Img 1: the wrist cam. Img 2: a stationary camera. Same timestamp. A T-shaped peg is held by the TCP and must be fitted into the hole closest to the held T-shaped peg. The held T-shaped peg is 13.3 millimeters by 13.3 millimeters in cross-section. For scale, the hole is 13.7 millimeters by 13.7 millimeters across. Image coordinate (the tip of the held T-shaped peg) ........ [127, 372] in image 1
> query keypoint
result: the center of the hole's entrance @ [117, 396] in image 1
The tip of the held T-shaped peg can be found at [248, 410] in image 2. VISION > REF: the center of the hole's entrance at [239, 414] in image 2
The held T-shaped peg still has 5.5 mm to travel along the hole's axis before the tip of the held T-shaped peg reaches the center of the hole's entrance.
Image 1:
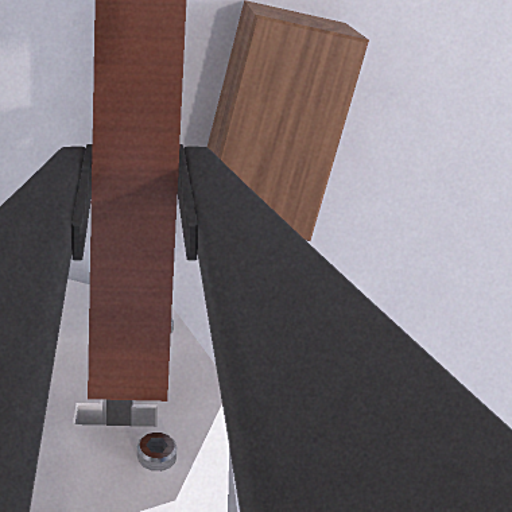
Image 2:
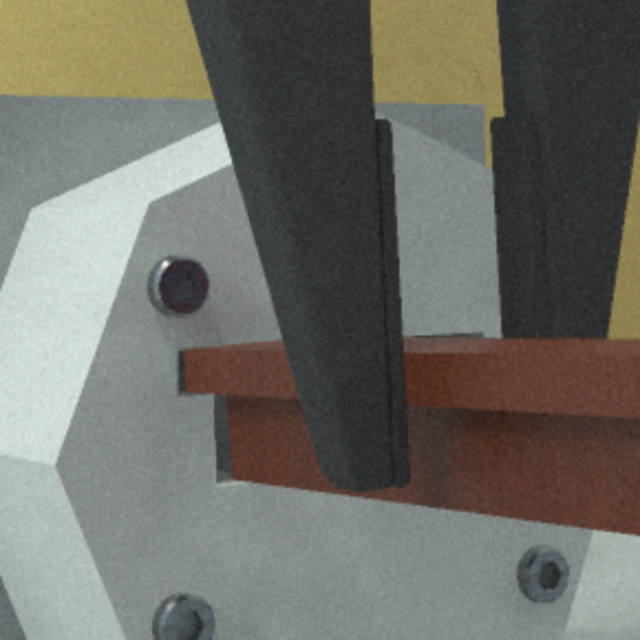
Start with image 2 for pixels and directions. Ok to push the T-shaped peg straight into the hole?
Not yet. Tilt the T-shaped peg's tail end 2.2° farther from the camera, pivoting on its tip. Roll it 2.2° clockwise, as seen from its tail end. Shift the T-shaped peg 0.6 mm down in the image and 2.0 mm farther from the camera. Then guide it straight in.
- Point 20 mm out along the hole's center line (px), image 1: [117, 294]
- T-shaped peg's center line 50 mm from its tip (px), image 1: [136, 102]
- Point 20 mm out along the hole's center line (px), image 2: [340, 428]
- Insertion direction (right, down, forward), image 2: [-0.55, 0.06, 0.84]
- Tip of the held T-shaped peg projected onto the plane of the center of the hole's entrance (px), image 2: [222, 406]
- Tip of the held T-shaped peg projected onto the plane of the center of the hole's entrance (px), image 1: [128, 400]
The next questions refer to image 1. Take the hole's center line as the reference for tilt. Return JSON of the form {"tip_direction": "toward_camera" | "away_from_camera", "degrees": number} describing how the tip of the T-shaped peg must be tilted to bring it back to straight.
{"tip_direction": "toward_camera", "degrees": 2.2}
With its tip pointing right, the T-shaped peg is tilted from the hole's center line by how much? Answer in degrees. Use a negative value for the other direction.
-1.7
